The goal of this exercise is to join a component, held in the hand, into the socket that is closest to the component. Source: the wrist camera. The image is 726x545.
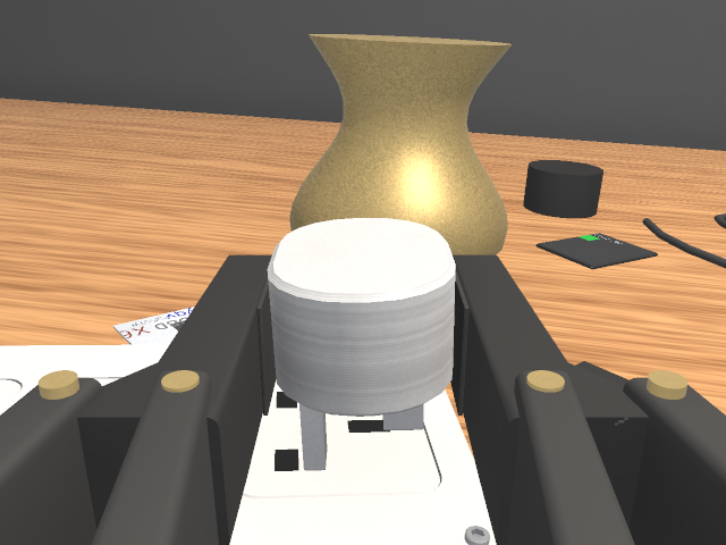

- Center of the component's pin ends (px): (366, 426)
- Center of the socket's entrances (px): (332, 426)
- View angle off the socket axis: 57 deg
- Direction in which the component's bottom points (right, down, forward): [0.03, 0.93, 0.37]
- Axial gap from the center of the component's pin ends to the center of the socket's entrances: 2.1 mm
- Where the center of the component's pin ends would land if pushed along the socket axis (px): (365, 435)
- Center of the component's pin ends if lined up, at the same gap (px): (333, 417)
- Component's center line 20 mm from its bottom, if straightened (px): (370, 337)

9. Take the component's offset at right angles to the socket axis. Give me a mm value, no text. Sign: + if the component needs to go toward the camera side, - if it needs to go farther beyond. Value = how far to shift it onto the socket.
-2.8

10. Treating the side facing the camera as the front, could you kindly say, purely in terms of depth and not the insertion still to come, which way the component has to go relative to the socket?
Toward the back

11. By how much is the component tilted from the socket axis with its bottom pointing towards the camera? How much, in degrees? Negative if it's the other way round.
-1

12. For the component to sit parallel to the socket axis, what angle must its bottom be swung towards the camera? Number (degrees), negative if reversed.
1

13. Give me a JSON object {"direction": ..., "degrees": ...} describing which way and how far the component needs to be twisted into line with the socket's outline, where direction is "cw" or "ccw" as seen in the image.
{"direction": "ccw", "degrees": 6}

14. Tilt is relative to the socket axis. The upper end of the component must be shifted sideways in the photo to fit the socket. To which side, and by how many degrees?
Right, 4°

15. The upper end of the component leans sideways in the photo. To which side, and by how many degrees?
Left, 4°
